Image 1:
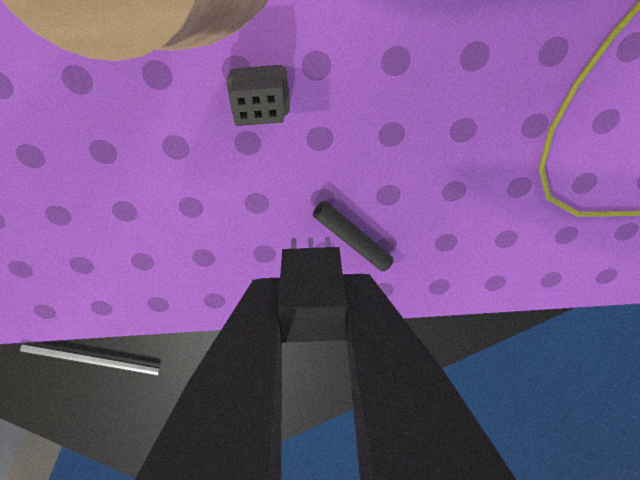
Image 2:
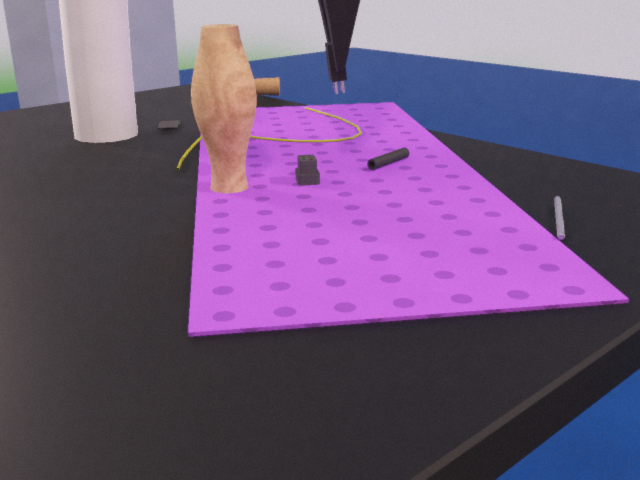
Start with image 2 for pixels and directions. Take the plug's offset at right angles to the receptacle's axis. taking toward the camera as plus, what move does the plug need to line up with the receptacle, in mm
+19.3 mm
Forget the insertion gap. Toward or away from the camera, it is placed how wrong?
Too far away from the camera
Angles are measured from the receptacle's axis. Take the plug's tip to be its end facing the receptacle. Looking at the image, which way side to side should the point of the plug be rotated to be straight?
Left
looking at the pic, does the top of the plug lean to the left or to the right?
left
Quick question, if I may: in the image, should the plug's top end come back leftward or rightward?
It should come back 7° rightward.
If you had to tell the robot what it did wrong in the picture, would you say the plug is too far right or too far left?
I'd say it's too far right.
